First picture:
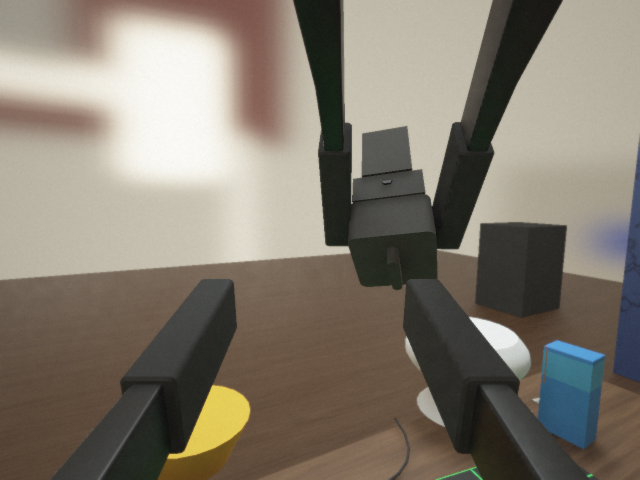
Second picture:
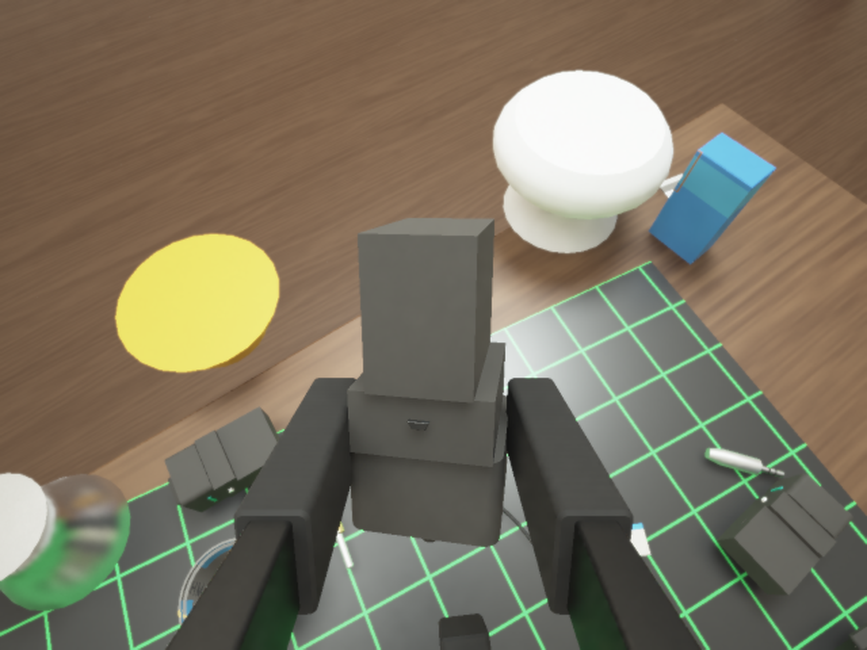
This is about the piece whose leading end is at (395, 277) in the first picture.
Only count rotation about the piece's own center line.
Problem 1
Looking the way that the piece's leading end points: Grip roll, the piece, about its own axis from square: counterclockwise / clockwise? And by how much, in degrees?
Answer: 11.1° clockwise

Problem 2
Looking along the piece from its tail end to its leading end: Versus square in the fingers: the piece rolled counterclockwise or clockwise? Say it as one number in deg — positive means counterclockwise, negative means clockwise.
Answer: -11.1

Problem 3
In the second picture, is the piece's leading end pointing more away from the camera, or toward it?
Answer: away
